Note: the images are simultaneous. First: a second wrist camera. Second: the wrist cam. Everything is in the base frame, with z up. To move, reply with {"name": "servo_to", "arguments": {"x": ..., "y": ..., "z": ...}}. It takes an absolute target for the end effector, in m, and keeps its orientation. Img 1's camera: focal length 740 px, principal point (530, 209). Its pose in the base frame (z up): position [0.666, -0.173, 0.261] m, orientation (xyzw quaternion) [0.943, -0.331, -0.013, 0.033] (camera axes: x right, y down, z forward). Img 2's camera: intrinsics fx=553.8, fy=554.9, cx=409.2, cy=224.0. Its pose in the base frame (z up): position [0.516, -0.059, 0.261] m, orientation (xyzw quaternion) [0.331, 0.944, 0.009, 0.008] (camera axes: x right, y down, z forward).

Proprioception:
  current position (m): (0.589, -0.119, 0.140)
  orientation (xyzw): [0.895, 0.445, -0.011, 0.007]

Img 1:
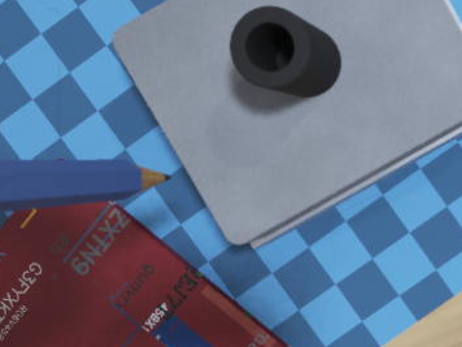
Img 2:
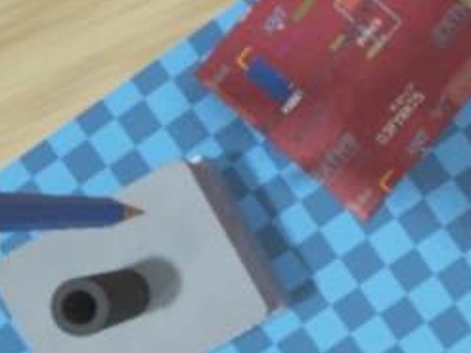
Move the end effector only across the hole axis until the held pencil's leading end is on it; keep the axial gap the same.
{"name": "servo_to", "arguments": {"x": 0.630, "y": -0.108, "z": 0.140}}
